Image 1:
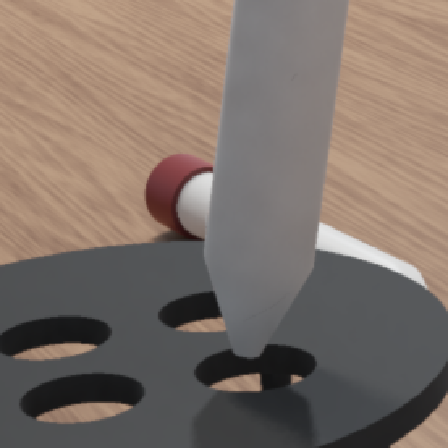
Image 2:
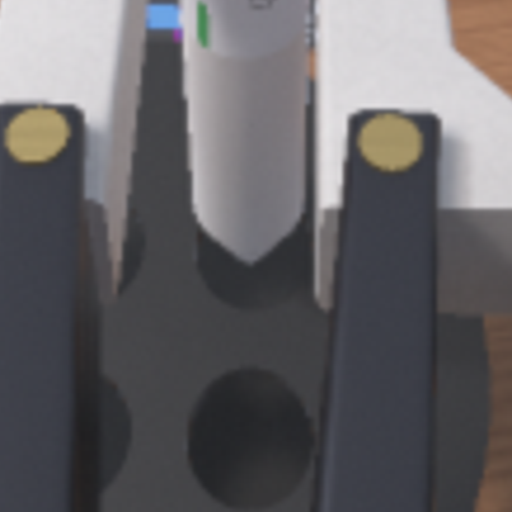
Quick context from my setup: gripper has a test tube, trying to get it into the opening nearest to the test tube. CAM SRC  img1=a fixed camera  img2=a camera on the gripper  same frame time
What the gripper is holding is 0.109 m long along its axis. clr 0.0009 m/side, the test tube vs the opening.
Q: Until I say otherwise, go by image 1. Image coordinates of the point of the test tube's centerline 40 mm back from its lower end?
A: x=282, y=70

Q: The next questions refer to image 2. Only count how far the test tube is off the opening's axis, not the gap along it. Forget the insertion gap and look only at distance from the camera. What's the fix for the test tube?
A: Move it away from the camera.

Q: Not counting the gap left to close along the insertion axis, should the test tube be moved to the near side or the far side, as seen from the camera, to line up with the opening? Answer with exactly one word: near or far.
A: far

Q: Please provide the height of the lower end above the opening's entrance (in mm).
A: 2.1 mm

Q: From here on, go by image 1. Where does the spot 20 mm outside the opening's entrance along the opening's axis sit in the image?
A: x=243, y=229

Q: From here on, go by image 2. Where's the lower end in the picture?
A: x=250, y=249

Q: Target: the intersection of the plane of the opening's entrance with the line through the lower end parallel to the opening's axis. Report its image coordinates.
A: x=250, y=255

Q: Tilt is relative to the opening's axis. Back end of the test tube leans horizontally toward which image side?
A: Right

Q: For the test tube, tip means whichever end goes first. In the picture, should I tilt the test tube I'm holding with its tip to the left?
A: No

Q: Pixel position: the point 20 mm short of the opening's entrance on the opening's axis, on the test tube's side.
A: x=248, y=196

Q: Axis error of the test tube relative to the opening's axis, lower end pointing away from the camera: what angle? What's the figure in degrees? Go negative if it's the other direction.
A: -11

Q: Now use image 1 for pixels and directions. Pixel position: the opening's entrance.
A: x=255, y=367

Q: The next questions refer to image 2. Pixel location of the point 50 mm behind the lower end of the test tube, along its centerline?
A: x=245, y=25

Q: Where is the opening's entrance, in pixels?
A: x=254, y=248

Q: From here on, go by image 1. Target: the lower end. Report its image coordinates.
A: x=246, y=353

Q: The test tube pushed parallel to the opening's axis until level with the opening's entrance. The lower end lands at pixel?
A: x=247, y=367
